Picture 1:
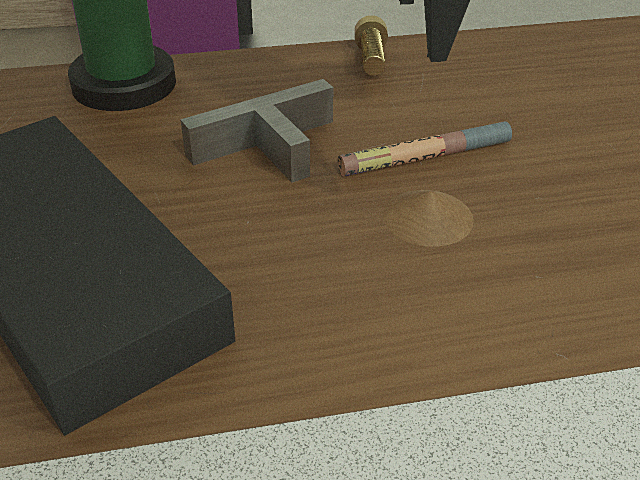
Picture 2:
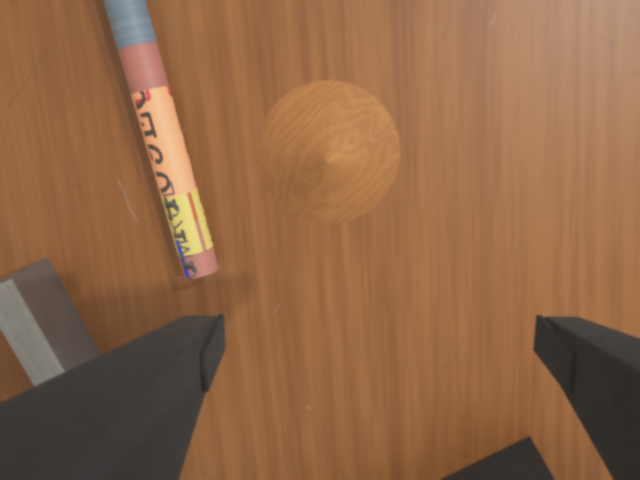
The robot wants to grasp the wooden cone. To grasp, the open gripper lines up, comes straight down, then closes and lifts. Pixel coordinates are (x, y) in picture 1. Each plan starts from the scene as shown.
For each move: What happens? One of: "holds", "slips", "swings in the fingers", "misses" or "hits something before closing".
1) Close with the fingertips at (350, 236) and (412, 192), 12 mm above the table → hits something before closing
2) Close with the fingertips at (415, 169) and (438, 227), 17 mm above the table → slips
